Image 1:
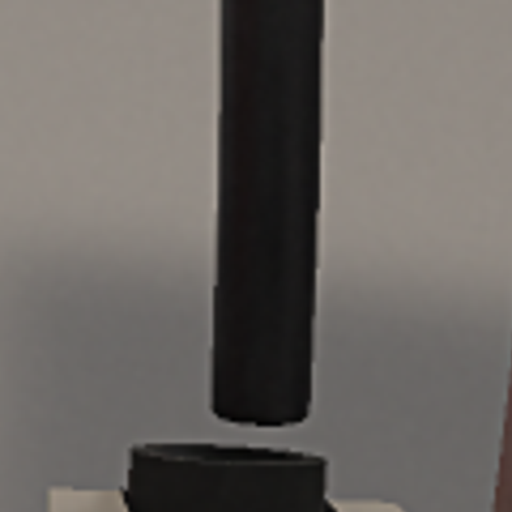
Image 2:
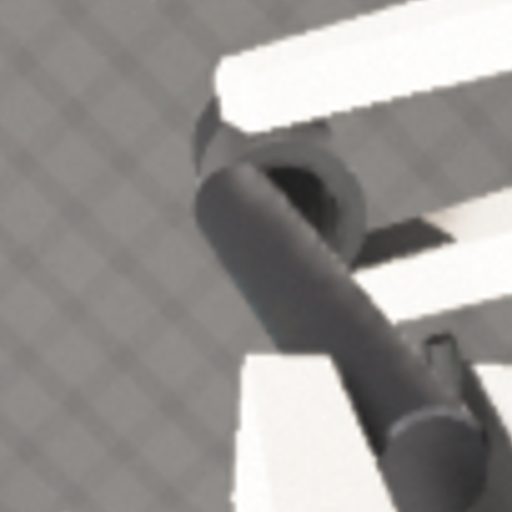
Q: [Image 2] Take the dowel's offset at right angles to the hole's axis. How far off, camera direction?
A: 4.6 mm too close to the camera.

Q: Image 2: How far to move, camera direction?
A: 4.6 mm away from the camera.

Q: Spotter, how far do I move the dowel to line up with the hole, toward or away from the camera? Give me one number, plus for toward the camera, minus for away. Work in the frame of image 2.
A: -4.6 mm

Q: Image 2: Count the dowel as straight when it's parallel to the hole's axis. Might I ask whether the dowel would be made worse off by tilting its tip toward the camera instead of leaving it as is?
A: Yes

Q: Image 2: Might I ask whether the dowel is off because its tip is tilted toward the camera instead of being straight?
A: Yes

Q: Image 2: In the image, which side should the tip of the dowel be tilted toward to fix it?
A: Right

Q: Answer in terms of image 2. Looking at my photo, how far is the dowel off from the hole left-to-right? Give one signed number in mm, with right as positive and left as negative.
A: -5.4 mm

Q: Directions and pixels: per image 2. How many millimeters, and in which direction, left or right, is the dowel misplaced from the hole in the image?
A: 5.4 mm, left
